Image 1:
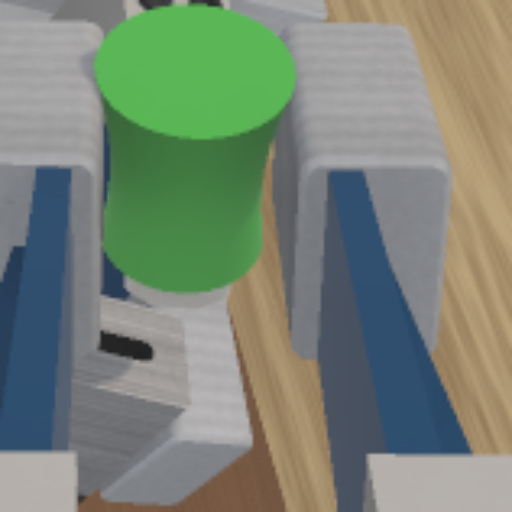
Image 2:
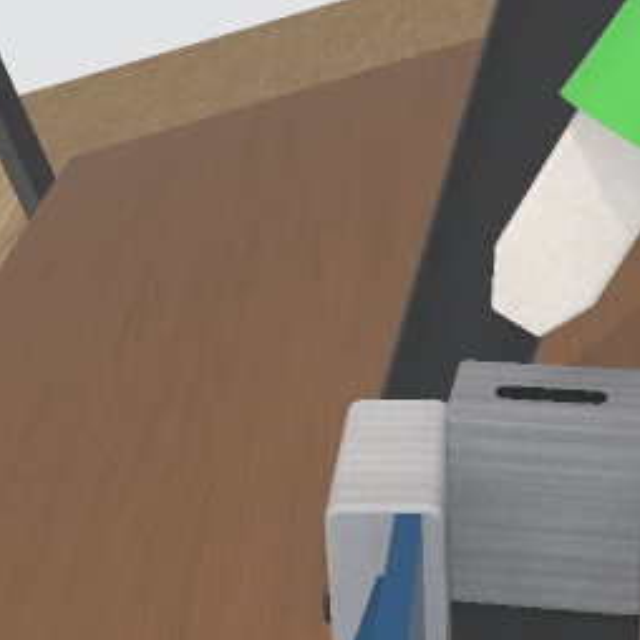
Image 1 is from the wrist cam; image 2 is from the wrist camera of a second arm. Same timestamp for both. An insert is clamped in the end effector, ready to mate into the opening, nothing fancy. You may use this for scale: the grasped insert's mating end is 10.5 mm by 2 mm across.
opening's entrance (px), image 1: (108, 342)

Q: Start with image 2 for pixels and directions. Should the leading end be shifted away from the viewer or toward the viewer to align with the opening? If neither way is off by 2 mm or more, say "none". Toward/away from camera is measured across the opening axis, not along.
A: none
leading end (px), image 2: (515, 321)

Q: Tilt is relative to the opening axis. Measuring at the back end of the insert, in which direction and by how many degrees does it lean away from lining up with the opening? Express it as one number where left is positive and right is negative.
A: -30.7°

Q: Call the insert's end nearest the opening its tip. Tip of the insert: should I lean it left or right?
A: Right.
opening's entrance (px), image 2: (550, 394)

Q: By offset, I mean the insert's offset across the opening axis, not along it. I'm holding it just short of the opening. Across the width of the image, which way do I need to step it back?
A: To the right.

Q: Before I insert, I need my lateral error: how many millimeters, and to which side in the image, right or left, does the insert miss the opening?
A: 3.3 mm, left
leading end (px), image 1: (175, 302)
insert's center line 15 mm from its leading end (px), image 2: (601, 183)

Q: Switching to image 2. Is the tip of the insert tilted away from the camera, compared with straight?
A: No

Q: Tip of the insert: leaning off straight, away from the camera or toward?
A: Toward
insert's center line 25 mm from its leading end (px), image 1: (183, 214)
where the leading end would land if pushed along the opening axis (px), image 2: (515, 397)

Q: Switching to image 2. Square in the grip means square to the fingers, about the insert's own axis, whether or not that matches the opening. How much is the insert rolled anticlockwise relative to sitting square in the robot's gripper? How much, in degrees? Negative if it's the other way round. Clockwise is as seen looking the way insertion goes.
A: -3.5
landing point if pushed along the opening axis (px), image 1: (135, 341)
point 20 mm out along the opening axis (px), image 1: (209, 243)
